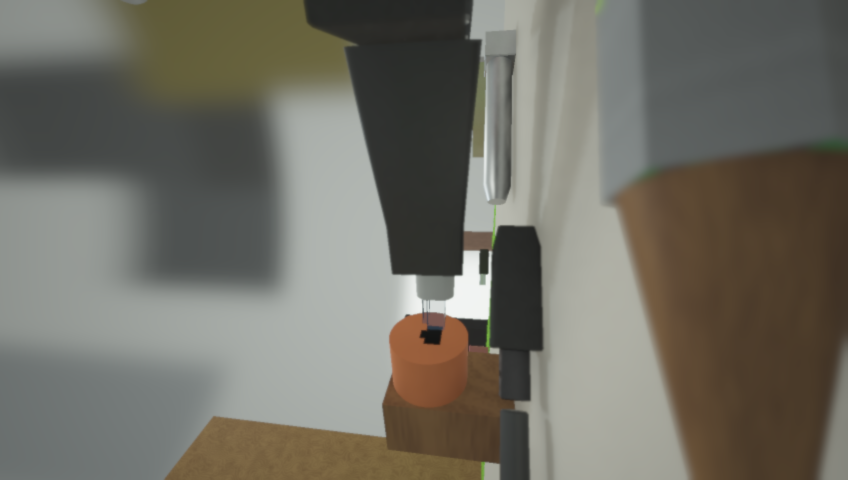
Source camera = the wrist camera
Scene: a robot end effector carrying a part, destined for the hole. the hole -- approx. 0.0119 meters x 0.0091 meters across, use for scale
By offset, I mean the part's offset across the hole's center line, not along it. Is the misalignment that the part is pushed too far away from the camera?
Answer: No

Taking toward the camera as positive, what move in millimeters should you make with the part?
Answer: -2.6 mm

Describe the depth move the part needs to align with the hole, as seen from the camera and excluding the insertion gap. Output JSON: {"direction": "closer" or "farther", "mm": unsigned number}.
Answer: {"direction": "farther", "mm": 2.6}

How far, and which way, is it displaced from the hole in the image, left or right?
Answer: 1.6 mm right
